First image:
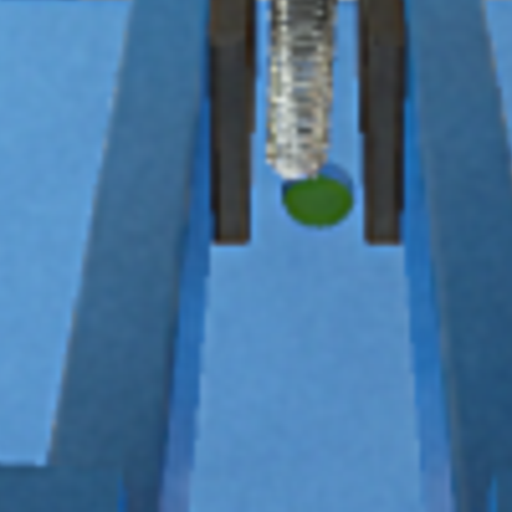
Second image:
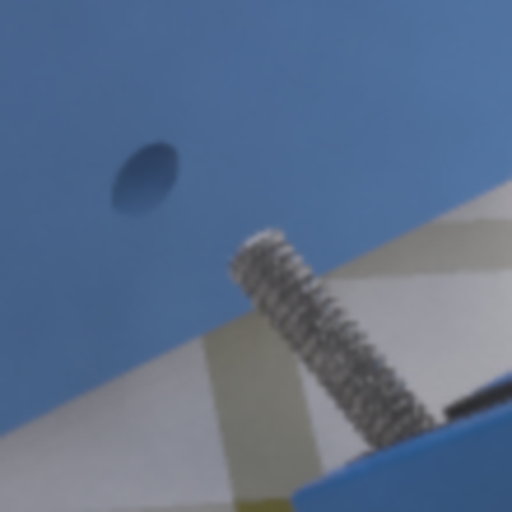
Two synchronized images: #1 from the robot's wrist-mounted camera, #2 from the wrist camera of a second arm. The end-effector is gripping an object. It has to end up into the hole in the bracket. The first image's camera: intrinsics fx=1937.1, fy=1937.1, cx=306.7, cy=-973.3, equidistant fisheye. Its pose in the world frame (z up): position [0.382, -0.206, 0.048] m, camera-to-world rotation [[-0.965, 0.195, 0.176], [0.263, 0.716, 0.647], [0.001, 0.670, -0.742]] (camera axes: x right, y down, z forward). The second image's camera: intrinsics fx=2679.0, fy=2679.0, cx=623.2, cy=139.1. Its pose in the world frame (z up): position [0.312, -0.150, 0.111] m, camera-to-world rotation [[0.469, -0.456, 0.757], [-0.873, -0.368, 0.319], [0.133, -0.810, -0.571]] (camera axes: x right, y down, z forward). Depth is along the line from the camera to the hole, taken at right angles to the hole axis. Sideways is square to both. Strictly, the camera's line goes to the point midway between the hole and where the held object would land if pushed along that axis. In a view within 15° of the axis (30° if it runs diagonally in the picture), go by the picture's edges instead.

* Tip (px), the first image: (298, 155)
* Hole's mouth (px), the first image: (318, 194)
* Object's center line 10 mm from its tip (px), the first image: (300, 71)
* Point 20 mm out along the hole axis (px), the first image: (319, 118)
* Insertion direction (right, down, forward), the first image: [0.00, 0.74, 0.67]
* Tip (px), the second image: (253, 250)
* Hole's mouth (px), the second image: (145, 180)
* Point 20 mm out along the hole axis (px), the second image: (376, 356)
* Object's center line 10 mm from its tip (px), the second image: (358, 378)
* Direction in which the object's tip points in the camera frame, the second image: [-0.63, -0.70, 0.32]
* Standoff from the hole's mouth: 8.2 mm
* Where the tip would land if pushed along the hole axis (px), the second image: (163, 182)
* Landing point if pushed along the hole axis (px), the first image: (298, 184)

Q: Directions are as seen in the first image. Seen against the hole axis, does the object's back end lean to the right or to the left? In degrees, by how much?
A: 1.3° right

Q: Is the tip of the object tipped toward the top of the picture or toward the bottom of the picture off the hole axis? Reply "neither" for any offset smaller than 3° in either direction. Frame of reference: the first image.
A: Down

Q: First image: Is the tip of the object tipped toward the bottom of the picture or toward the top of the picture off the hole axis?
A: Down

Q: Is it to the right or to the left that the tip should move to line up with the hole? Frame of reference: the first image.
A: Right

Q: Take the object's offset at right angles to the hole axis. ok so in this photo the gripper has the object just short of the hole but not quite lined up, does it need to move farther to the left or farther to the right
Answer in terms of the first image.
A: farther to the right
